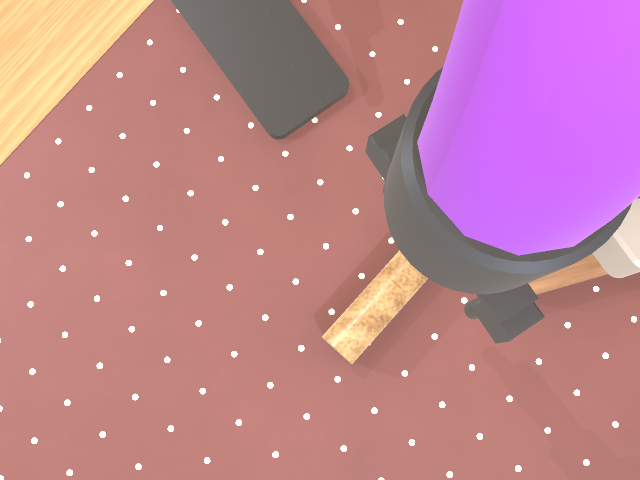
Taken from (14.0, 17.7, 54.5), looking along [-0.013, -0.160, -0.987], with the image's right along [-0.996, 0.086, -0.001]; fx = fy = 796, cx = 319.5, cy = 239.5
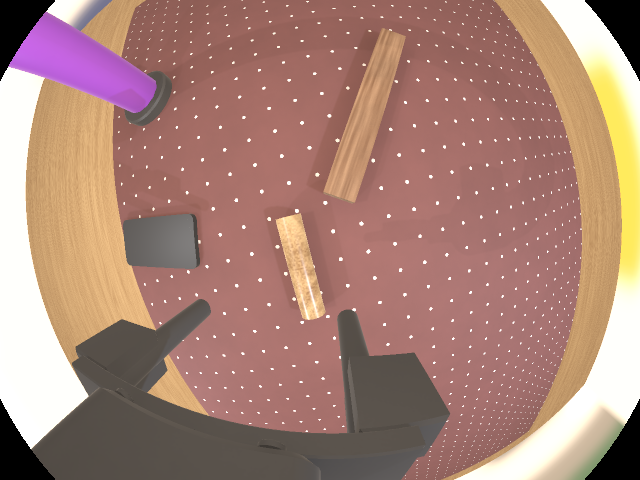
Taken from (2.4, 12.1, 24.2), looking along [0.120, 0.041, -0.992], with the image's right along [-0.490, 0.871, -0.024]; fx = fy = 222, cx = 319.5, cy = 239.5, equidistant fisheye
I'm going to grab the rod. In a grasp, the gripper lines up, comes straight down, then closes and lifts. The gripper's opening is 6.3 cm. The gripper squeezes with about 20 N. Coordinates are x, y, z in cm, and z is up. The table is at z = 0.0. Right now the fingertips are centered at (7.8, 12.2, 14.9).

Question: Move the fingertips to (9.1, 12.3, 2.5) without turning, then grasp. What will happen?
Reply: It slips out as the fingers close.
